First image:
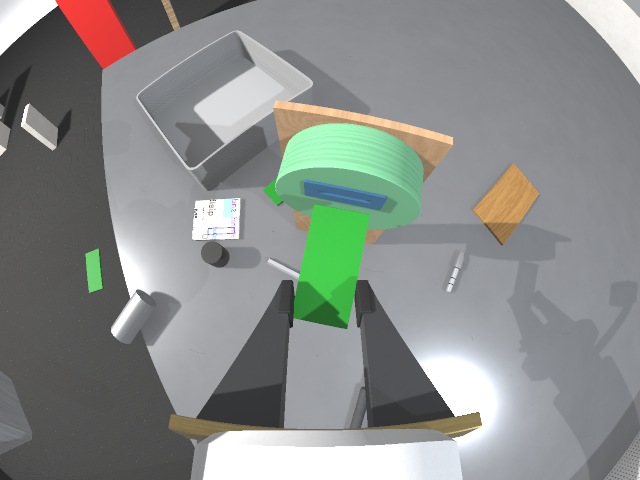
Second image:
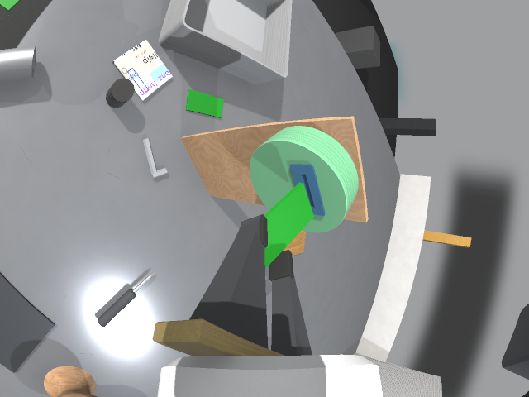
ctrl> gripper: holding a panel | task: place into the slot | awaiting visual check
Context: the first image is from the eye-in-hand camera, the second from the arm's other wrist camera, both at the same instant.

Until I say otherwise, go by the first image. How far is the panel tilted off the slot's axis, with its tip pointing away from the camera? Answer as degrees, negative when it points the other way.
-7
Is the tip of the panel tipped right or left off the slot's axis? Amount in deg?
0°
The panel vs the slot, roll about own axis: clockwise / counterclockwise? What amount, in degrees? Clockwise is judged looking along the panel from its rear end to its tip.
counterclockwise, 3°
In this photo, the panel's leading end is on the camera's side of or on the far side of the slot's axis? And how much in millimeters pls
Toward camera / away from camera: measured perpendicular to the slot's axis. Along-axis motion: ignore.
camera's side, 4.3 mm
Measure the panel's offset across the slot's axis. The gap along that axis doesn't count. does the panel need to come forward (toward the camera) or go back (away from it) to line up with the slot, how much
back, 4.3 mm
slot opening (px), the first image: (344, 196)
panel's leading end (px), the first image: (341, 209)
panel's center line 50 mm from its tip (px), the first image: (320, 313)
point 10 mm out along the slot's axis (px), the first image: (340, 215)
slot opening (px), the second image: (307, 191)
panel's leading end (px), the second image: (307, 199)
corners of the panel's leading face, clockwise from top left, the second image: (299, 182), (303, 182), (314, 216), (310, 215)
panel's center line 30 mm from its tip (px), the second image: (277, 230)
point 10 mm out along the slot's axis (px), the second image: (300, 200)
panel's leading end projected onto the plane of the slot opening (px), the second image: (313, 192)
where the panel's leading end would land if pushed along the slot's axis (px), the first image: (344, 193)
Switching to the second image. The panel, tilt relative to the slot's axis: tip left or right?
right
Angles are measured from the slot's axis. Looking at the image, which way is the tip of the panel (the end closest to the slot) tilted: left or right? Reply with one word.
right
